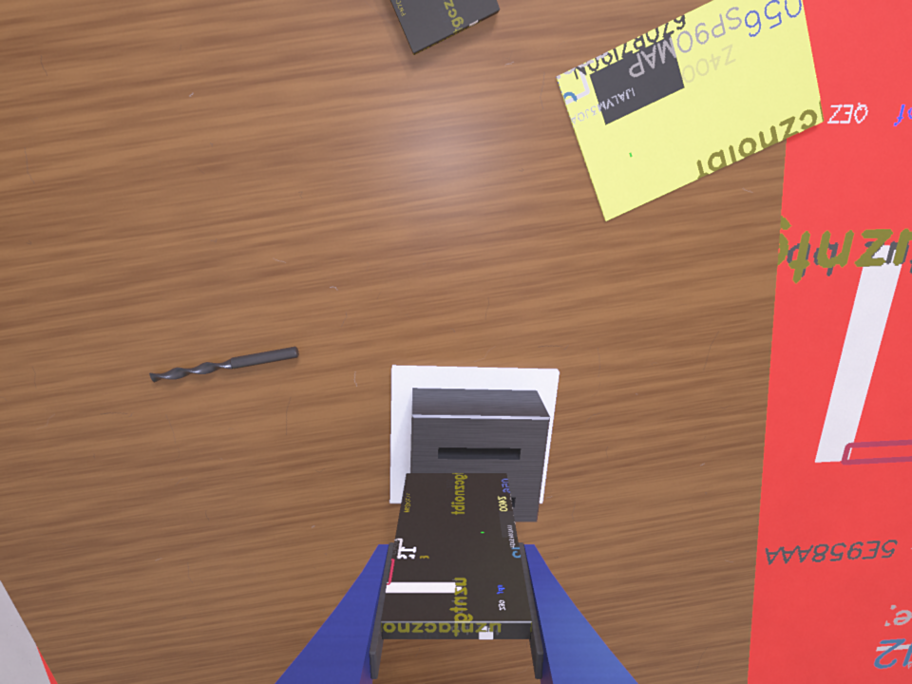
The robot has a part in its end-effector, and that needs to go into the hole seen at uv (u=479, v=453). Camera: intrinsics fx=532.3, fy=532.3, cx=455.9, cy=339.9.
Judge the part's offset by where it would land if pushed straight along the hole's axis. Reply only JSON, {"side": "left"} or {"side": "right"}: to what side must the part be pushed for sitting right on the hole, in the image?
{"side": "right"}
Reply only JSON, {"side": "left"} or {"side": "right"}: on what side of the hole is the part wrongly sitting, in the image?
{"side": "left"}
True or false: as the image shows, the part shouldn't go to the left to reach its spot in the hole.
True
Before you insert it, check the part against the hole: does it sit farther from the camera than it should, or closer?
Closer
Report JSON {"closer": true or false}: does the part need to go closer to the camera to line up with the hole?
{"closer": false}
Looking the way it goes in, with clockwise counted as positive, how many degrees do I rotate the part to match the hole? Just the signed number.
+3
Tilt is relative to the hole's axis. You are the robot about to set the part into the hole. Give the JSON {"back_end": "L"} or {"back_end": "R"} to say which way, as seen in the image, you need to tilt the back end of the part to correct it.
{"back_end": "R"}
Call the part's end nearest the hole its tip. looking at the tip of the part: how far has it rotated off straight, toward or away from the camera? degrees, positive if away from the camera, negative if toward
+3°
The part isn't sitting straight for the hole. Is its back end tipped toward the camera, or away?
Toward
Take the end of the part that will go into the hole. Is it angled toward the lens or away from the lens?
Away from the lens
